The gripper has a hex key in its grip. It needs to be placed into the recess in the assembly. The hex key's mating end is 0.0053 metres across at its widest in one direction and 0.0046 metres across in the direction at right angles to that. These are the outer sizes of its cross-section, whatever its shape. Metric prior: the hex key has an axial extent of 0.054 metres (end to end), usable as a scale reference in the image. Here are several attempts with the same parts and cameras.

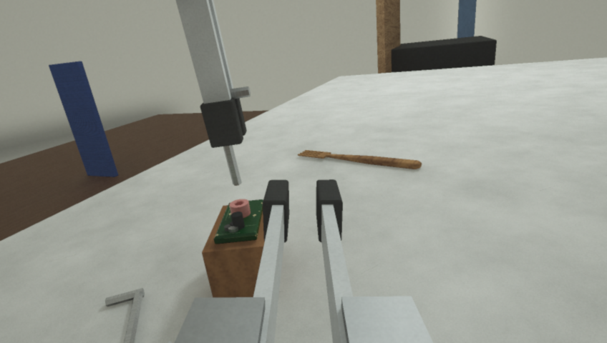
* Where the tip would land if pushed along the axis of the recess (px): (241, 202)
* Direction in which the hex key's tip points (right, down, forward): [0.14, 0.89, 0.43]
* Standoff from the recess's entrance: 12 mm

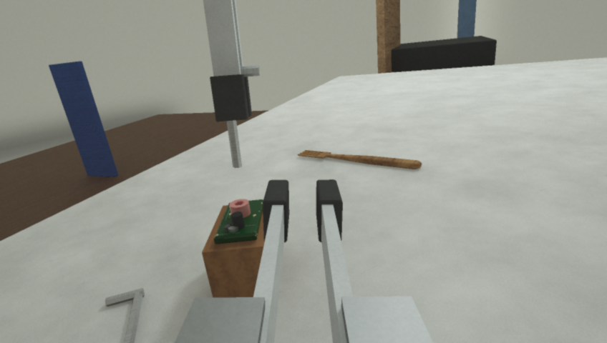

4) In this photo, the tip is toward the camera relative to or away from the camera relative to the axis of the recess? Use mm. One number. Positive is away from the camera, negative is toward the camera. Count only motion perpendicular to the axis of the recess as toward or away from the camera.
-1
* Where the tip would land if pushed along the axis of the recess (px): (244, 202)
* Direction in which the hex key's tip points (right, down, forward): [0.07, 0.96, 0.27]
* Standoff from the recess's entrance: 23 mm

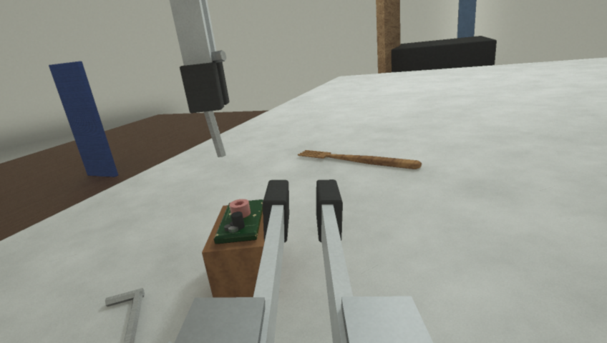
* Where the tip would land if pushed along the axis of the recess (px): (231, 203)
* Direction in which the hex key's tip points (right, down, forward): [0.19, 0.91, 0.37]
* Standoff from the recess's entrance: 30 mm

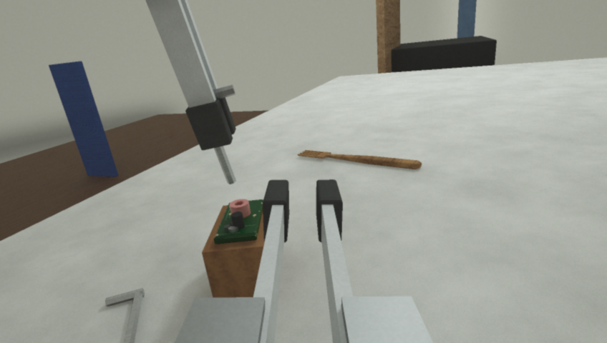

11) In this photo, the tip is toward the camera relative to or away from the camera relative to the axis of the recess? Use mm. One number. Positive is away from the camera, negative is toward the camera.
3
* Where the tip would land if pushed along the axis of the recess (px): (235, 201)
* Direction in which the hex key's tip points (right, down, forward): [0.22, 0.85, 0.48]
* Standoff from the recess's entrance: 13 mm

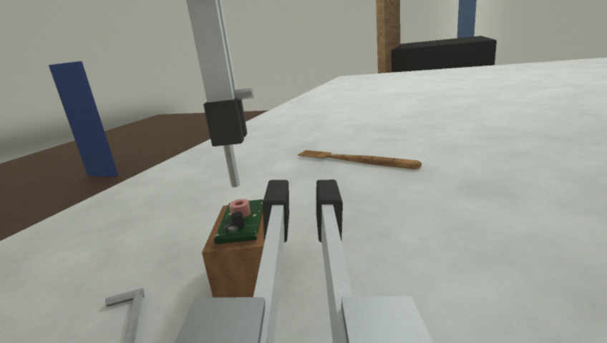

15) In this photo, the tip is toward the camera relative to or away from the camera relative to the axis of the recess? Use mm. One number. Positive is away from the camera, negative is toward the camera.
0
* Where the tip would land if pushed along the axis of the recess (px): (238, 203)
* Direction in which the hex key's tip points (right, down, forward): [0.11, 0.93, 0.35]
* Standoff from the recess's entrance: 11 mm

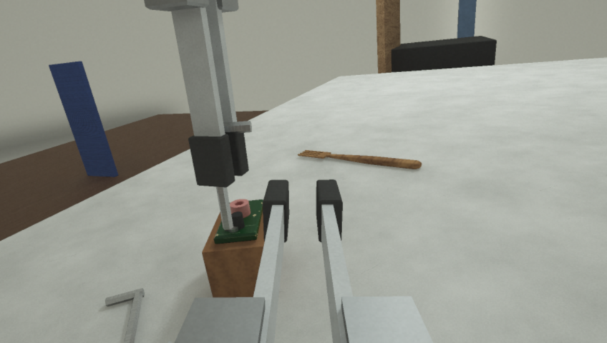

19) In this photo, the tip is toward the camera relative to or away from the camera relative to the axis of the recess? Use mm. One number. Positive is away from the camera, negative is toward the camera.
-29
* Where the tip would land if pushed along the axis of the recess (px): (228, 229)
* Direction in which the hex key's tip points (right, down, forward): [0.07, 0.94, 0.35]
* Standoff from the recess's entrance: 1 mm

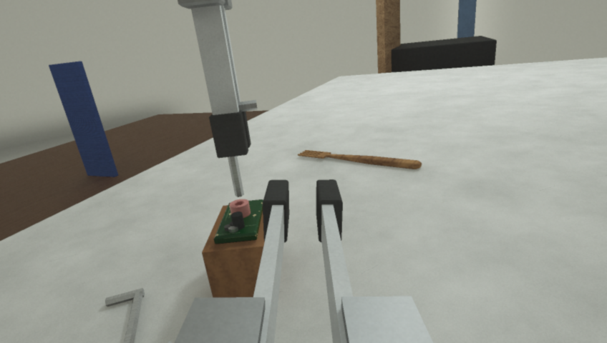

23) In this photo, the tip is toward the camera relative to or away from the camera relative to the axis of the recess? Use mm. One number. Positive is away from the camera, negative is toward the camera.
1
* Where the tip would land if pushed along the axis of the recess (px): (240, 201)
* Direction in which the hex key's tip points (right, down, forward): [0.11, 0.93, 0.35]
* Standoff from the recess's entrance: 4 mm

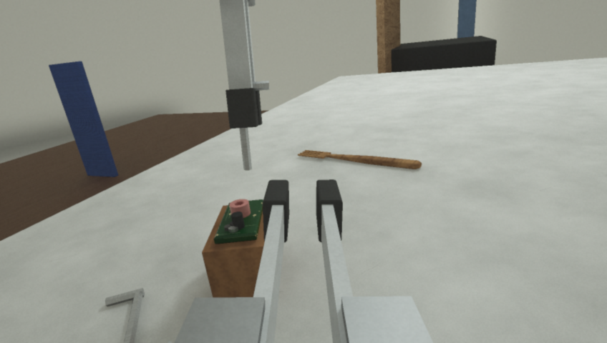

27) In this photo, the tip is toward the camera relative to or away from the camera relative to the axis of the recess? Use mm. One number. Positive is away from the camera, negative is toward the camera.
21
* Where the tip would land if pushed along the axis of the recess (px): (251, 187)
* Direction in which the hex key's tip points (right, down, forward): [0.07, 0.98, 0.21]
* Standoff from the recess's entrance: 12 mm
